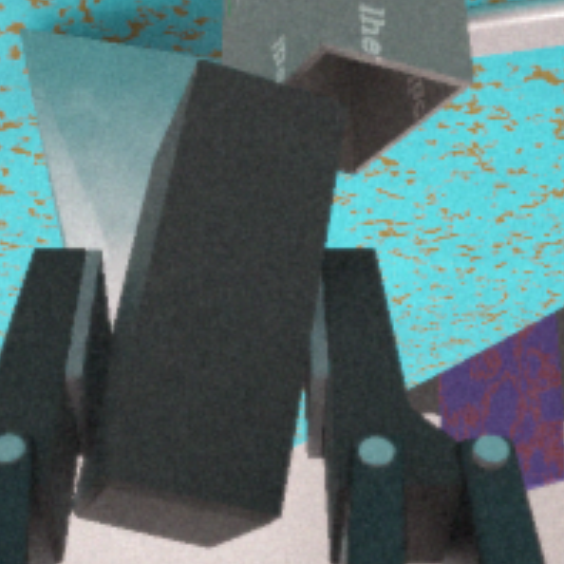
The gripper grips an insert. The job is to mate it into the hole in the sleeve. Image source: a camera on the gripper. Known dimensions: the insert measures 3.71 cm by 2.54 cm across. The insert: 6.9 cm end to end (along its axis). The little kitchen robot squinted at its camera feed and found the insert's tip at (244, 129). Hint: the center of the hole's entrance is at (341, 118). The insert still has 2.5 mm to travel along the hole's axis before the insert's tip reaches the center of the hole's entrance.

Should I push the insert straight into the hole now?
Not yet. Tilt the insert's back end 10° right and 4° to the far side, pivoting on its leading end. Roll it 8° clockwise, as seen from its back end. Move the insert 17.1 mm right and 1.2 mm to the far side. Then slide it straight in.
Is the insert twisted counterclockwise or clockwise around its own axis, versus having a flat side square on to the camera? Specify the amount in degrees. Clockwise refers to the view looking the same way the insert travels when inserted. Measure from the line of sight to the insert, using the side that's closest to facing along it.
10° clockwise
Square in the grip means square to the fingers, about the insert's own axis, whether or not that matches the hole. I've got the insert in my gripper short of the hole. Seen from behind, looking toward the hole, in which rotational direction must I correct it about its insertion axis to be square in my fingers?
Counter-clockwise
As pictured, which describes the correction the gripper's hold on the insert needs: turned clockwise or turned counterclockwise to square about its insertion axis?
It needs to be turned counterclockwise.
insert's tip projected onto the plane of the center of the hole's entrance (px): (244, 116)
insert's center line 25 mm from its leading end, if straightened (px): (243, 263)
